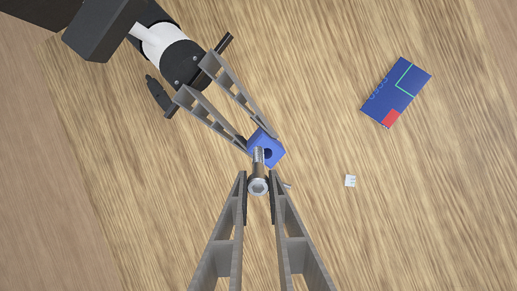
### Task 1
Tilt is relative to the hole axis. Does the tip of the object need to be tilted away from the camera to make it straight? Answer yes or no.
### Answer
yes
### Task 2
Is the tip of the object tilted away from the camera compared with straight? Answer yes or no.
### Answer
no
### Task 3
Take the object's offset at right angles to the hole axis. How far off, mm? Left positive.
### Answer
7.0 mm
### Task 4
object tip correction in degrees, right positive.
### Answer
-4.8
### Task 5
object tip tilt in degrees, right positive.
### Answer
4.8
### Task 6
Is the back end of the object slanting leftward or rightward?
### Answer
It slants leftward.
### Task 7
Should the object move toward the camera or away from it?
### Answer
away
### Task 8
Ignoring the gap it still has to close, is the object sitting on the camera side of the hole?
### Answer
Yes
